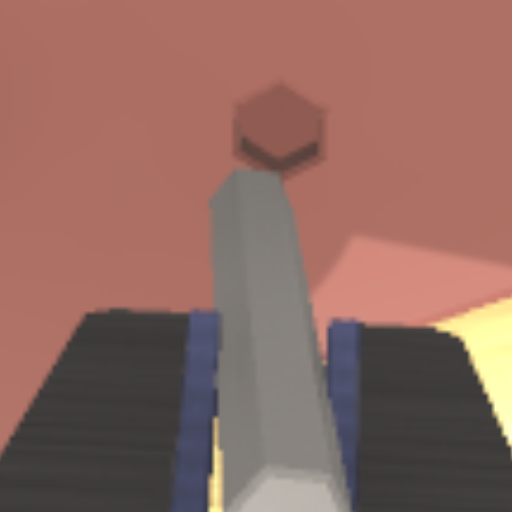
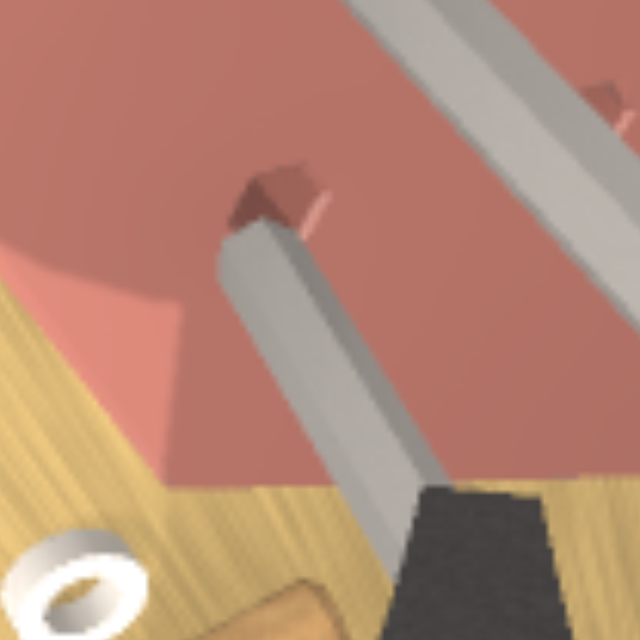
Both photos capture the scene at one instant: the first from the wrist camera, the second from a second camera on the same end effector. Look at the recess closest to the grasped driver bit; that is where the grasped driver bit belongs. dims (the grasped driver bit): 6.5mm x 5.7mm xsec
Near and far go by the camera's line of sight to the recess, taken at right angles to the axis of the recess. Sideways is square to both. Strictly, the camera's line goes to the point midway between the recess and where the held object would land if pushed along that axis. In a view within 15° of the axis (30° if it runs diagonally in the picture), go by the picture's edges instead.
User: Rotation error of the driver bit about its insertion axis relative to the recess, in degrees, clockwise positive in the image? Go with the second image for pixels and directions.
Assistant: -23
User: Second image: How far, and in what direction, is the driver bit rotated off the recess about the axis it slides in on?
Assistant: 23 degrees counterclockwise
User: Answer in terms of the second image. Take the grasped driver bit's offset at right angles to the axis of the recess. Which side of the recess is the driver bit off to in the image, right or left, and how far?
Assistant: Left, 3.3 mm
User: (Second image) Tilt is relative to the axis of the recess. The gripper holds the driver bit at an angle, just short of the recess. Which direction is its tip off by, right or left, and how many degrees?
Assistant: Right, 5 degrees
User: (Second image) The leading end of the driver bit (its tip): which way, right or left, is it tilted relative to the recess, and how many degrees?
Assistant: Right, 5°
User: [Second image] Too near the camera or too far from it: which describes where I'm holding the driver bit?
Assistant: Too near the camera.
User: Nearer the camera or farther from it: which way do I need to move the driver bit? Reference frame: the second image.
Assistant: Farther from it.
